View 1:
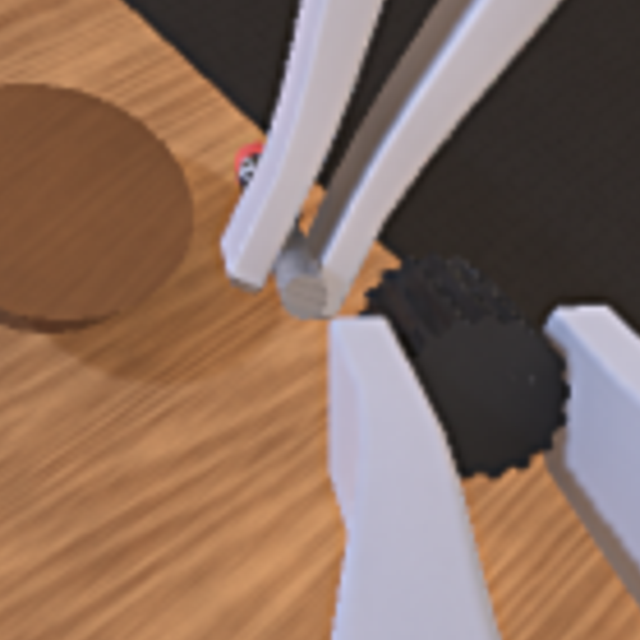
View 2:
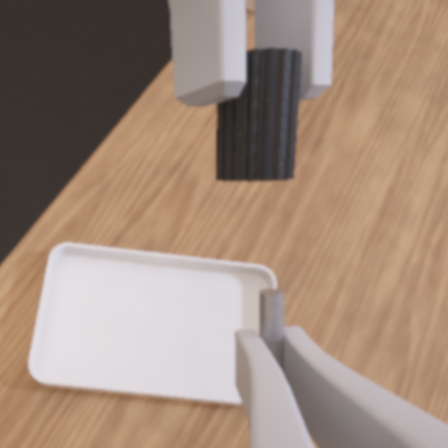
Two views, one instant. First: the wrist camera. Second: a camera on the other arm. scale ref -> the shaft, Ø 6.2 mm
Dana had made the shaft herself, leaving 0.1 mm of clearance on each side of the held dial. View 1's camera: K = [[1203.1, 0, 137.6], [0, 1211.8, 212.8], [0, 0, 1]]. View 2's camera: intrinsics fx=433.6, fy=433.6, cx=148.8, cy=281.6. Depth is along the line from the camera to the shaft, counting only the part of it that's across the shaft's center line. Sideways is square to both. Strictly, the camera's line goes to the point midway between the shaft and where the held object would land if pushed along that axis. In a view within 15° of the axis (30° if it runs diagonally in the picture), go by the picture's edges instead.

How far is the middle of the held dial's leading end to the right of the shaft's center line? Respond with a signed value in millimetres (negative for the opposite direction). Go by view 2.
-3.8
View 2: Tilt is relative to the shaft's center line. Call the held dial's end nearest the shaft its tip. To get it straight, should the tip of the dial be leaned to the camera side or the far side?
Lean it 2.4° to the camera side.
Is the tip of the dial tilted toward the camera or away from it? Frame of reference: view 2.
away
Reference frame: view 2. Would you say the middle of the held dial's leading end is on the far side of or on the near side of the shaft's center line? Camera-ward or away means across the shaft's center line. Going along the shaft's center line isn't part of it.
near side
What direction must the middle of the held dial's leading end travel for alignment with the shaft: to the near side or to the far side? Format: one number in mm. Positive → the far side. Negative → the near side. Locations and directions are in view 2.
11.5
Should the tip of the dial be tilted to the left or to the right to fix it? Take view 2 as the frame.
The tip should be tilted to the right.
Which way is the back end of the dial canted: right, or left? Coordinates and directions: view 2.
It's canted right.
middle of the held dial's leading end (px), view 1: (429,323)
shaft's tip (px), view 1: (304,297)
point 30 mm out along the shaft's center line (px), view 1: (338,391)
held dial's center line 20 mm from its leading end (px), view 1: (476,388)
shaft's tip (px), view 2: (271,291)
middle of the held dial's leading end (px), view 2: (254,179)
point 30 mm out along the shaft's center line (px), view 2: (271,165)
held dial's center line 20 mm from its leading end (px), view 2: (258,74)
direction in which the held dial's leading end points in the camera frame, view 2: [0.03, 0.96, 0.28]
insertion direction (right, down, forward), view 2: [0.06, 0.97, 0.23]
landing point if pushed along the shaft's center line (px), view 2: (254,305)
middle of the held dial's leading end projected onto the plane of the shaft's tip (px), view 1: (383,248)
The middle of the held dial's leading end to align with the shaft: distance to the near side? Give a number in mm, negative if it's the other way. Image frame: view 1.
-1.6
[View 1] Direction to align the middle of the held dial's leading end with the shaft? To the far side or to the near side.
far side
